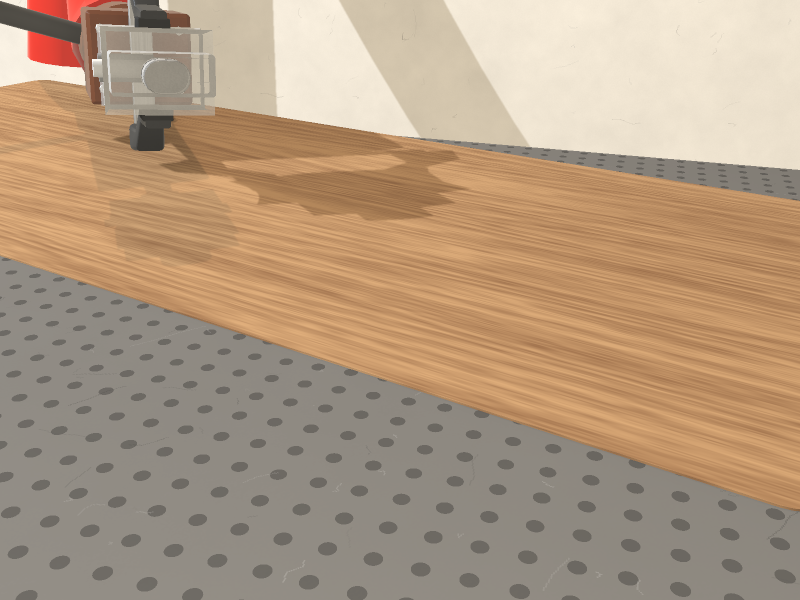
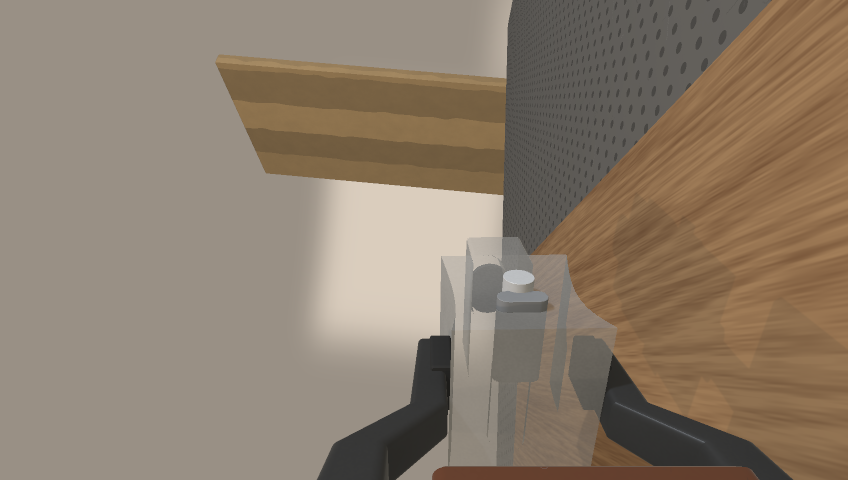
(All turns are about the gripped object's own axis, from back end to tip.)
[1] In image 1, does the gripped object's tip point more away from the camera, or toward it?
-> Toward

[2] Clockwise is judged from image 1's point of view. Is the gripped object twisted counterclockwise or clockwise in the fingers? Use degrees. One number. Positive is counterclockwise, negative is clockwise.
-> 0
